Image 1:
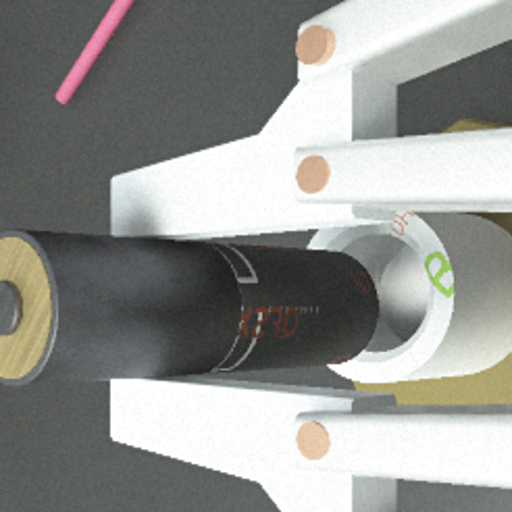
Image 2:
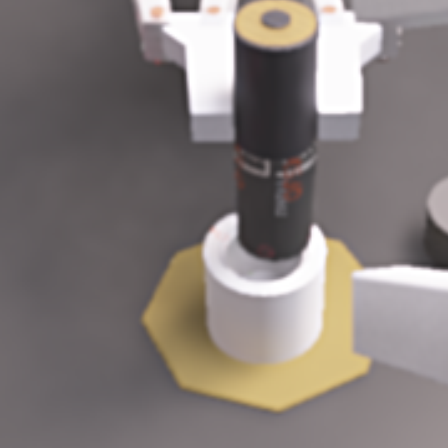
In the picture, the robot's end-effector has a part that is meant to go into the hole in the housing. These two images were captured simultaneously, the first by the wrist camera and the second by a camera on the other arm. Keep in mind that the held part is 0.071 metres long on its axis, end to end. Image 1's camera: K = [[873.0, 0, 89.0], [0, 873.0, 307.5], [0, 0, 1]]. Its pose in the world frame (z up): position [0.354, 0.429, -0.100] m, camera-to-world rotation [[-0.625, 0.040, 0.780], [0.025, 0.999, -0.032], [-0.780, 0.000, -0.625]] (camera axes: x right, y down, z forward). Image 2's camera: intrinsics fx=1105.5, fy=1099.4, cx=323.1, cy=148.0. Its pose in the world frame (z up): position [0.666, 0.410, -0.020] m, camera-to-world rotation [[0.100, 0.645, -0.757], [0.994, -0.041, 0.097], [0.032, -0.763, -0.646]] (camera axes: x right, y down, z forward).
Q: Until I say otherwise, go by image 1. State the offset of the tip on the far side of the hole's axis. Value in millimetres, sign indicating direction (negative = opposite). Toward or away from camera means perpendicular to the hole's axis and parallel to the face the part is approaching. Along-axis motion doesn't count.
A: +3
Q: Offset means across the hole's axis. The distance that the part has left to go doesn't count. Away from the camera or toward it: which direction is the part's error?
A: Away from the camera.
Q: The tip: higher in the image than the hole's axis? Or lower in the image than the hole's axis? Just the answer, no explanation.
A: Lower
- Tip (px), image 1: x=329, y=308
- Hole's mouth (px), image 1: x=368, y=292
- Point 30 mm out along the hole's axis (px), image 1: x=263, y=291
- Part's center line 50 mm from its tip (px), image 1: x=122, y=308
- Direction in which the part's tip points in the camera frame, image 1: [0.78, 0.00, 0.63]
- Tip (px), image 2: x=274, y=235
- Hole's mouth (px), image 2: x=264, y=249
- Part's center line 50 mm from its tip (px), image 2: x=275, y=90
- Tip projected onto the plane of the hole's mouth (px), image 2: x=274, y=256
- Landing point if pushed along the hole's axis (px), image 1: x=355, y=308
